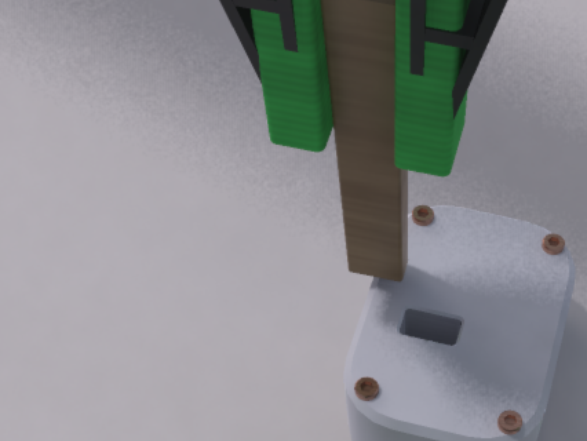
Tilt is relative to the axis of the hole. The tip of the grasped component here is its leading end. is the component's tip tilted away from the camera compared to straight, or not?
yes
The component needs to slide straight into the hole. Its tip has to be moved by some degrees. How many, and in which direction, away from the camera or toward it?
2 degrees, toward the camera.
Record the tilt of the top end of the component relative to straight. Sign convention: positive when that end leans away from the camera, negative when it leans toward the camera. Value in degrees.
-2°
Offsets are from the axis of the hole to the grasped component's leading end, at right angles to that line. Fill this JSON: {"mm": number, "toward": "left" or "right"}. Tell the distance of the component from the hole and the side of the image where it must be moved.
{"mm": 9, "toward": "right"}
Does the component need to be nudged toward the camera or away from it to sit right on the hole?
Toward it
